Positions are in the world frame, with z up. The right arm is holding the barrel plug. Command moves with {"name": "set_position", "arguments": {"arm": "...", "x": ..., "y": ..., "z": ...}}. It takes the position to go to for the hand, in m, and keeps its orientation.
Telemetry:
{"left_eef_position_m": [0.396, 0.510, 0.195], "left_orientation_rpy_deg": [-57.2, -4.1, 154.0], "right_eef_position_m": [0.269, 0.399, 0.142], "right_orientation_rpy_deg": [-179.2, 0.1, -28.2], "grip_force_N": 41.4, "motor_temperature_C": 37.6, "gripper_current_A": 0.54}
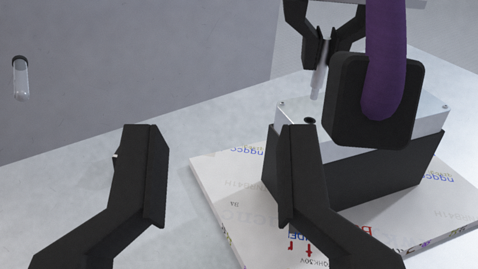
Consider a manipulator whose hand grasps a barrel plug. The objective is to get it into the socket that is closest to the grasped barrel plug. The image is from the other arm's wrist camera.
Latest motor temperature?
37.6 C

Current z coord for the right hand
0.142 m

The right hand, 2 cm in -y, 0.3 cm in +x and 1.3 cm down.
{"name": "set_position", "arguments": {"arm": "right", "x": 0.272, "y": 0.379, "z": 0.129}}
